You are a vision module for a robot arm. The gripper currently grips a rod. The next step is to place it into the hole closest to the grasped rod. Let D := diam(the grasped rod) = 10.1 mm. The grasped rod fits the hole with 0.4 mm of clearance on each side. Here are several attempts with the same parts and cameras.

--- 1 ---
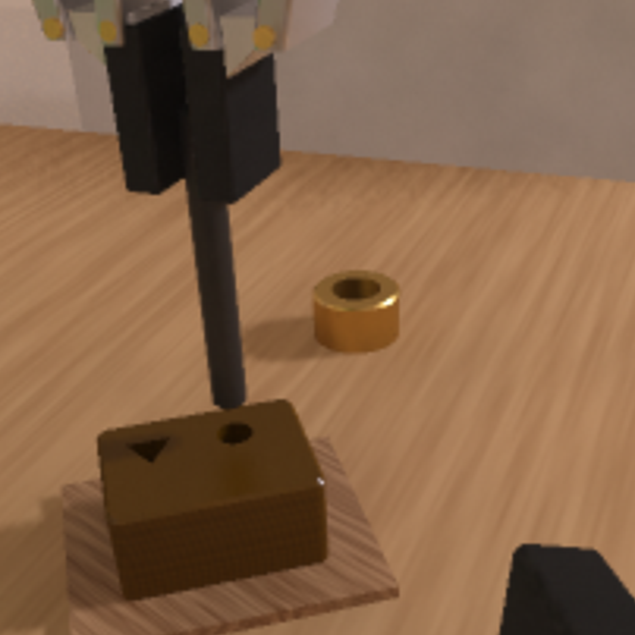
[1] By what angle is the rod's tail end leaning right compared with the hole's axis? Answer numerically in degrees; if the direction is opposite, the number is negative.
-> 0

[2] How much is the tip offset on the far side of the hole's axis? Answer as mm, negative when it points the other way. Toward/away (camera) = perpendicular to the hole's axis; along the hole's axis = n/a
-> 0.0

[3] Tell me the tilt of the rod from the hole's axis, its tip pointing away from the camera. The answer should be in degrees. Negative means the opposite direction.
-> 0

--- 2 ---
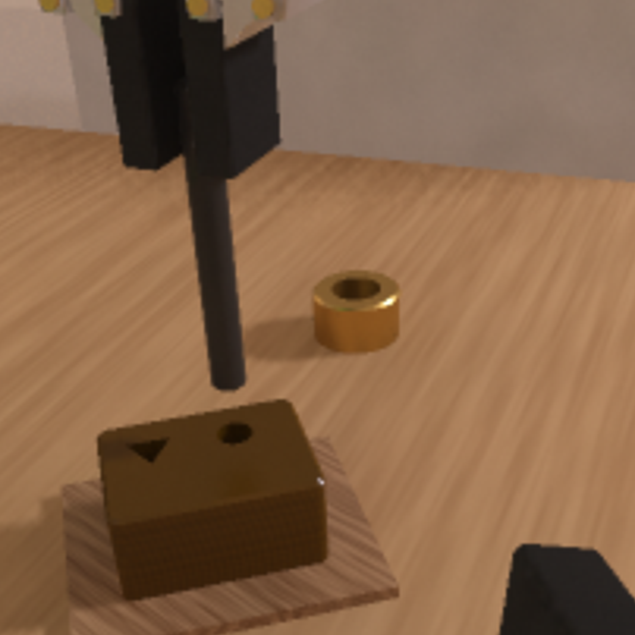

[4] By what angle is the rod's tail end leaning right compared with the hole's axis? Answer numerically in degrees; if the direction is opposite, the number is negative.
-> 0

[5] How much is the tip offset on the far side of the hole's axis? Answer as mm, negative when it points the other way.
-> 0.0

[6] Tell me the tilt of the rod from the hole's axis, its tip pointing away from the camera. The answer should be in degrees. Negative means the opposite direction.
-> 0

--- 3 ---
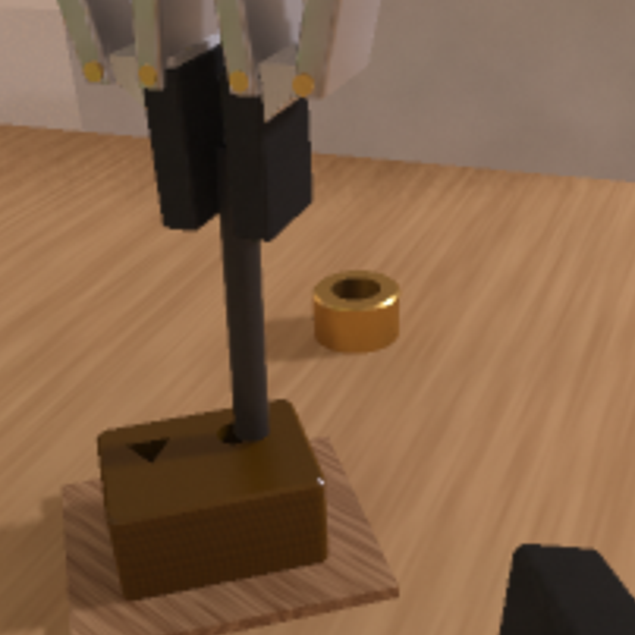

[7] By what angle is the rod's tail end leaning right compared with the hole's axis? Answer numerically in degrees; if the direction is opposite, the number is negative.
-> +2

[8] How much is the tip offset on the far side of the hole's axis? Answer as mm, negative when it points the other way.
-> -3.7

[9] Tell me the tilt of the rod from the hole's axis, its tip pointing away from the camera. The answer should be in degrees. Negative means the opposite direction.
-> -2

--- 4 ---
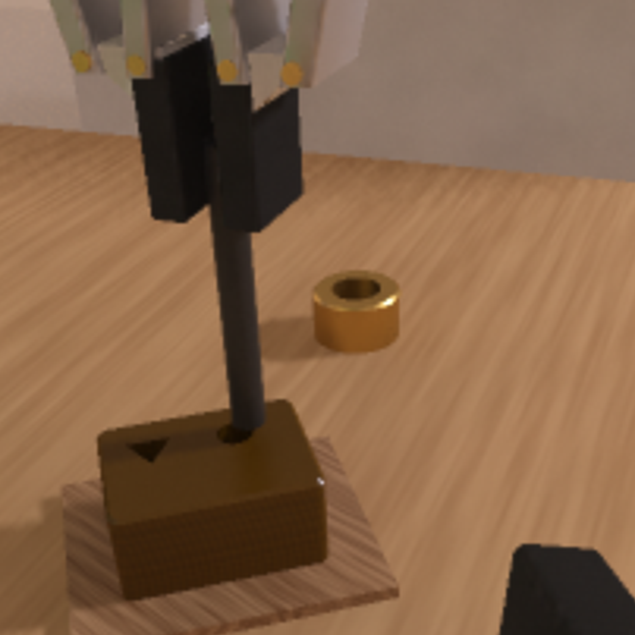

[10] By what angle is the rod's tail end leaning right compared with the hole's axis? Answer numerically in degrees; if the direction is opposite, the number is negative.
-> 0

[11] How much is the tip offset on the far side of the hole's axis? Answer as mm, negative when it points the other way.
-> -0.6

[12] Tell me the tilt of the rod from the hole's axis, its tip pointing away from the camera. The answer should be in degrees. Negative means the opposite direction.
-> 0

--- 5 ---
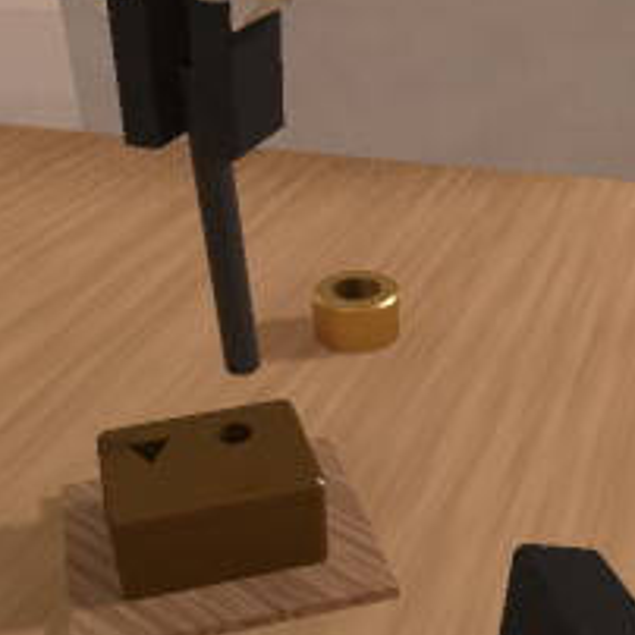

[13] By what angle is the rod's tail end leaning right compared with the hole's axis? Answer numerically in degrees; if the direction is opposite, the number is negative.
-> -2

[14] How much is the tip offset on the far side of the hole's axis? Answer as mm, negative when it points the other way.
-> +1.9

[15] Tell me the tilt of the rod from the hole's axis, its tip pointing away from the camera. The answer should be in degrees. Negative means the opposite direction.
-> -2

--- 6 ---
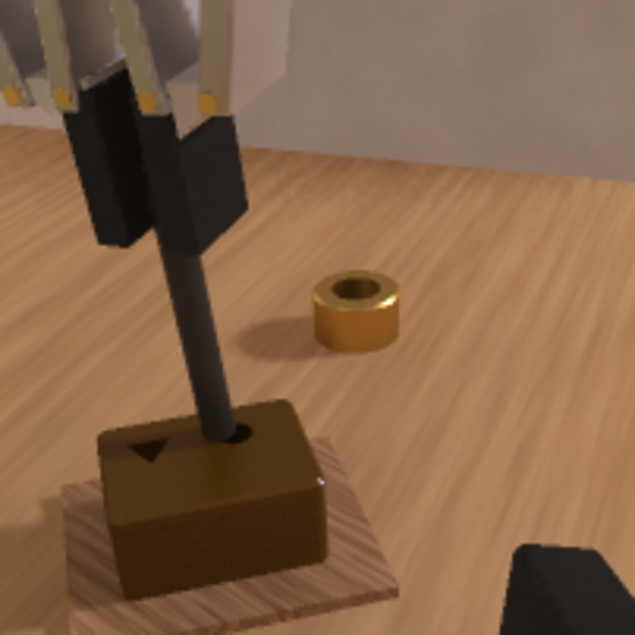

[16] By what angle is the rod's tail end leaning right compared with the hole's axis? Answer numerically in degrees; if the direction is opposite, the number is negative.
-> -4

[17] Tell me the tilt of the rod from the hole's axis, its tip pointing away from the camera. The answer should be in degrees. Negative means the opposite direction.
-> +2

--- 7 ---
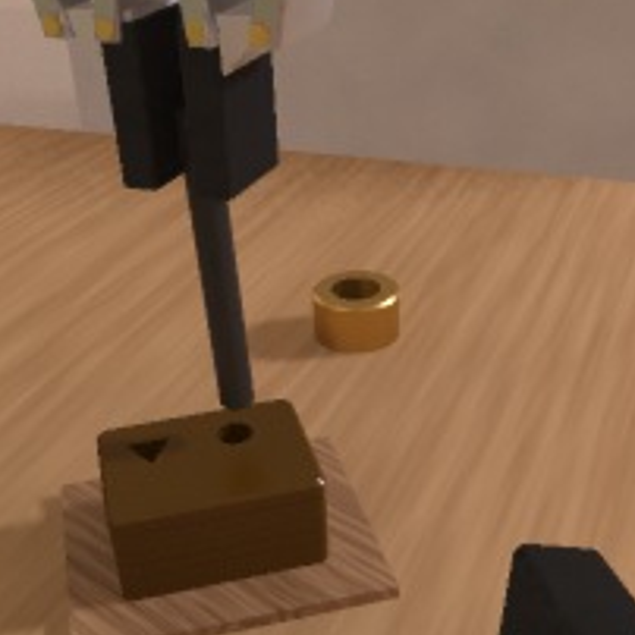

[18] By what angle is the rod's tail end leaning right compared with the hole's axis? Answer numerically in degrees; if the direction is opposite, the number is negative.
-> -2

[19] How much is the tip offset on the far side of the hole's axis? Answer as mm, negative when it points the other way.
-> -1.1

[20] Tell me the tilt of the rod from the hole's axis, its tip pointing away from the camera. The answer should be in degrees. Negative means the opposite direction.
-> -3

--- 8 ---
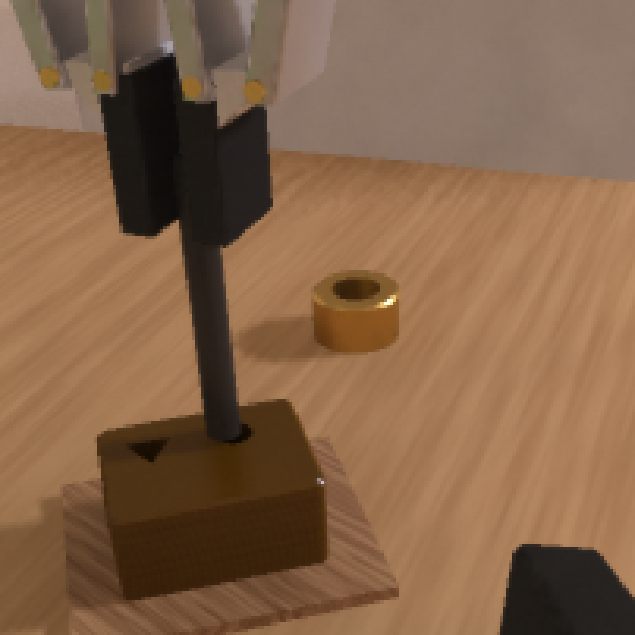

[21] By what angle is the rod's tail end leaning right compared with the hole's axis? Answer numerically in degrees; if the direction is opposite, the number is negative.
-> 0

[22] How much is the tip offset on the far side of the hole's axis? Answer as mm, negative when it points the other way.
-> -1.1

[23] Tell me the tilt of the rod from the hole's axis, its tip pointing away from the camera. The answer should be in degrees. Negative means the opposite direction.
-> 0
